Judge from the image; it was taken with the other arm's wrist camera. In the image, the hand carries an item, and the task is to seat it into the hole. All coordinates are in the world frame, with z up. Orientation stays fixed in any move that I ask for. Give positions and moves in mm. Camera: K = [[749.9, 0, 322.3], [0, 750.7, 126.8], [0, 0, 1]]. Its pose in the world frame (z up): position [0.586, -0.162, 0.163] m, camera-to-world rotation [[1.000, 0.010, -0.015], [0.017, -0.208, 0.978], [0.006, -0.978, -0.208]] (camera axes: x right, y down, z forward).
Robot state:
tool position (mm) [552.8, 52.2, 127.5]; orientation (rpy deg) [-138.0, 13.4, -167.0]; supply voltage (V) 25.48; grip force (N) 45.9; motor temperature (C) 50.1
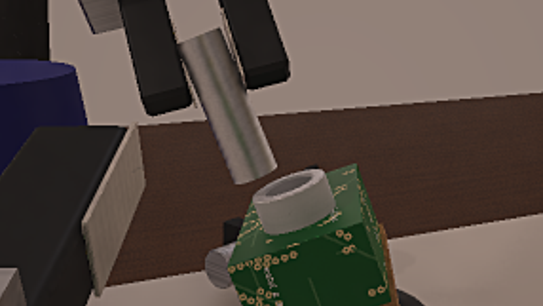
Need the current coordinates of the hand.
[552.8, 52.2, 127.5]
